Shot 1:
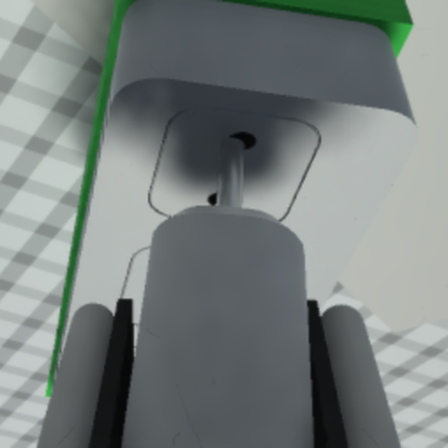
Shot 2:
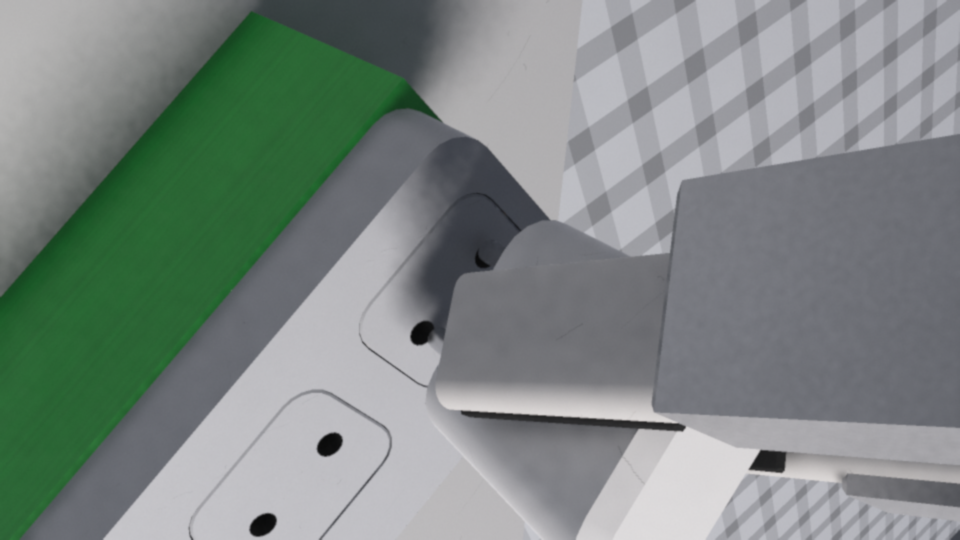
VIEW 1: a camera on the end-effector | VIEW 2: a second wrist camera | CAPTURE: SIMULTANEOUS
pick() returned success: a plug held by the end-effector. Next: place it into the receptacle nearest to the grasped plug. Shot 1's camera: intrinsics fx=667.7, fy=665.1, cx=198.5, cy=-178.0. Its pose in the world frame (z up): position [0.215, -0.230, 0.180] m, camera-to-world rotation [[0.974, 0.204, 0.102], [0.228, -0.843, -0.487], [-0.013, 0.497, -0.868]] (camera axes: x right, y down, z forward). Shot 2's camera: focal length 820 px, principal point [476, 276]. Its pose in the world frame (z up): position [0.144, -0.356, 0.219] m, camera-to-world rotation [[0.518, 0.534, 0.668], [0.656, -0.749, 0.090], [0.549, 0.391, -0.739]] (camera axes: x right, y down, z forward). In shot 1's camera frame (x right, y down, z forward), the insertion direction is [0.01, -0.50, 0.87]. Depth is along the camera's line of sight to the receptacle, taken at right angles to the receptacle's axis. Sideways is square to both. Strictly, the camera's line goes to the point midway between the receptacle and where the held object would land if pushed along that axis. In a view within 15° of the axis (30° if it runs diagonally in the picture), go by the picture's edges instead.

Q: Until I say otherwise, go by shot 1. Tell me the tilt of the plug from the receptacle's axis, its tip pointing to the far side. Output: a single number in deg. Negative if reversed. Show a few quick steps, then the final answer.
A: If it were straight, the plug would be seen about 58° from end-on
It's seen about 57° from end-on
Its rear end leans 58 - 57 = 1° to the near side, so its tip points to the far side
Final answer: +1
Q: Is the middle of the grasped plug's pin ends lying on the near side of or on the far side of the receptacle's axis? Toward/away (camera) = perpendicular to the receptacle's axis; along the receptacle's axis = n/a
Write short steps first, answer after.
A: Shot 1: tip at [232, 175], receptacle at [231, 171]
Shot 2: tip at [461, 293], receptacle at [454, 294]
Let g be the gap along the axis, d the offset away from shot 1's camera, and s the offset to the right in shot 1
s ≈ 0.2 mm
In shot 1 it looks 0.7 mm out along the axis: 0.84 g + 0.54 d = 0.7
In shot 2 it looks -1.0 mm across the axis (down is positive): 0.98 d - 0.19 s = -1.0
Solving: g = 1.5 mm, d = -1.0 mm
Final answer: Near side
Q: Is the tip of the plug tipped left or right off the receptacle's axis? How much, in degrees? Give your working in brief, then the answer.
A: Tip at [232, 175]
30 mm back along its center line: [223, 364]
If it were straight, that would be at [238, 367]
The difference has a component of 14.8 px left
At about 6.7 px/mm, that's 14.8 / 6.7 = 2.2 mm
Its rear end leans asin(2.2 / 30) = 4° that way, so its tip points right
Final answer: 4° right
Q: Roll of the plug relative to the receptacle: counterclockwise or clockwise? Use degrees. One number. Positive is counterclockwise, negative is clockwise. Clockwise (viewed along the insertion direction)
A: +12
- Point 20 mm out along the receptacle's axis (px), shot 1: [234, 286]
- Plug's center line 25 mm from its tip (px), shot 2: [536, 349]
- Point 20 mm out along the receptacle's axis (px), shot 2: [516, 342]
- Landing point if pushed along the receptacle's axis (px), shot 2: [457, 290]
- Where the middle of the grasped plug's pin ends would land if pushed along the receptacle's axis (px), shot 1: [232, 168]
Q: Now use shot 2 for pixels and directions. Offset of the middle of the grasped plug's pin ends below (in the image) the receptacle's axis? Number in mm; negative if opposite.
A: -1.0
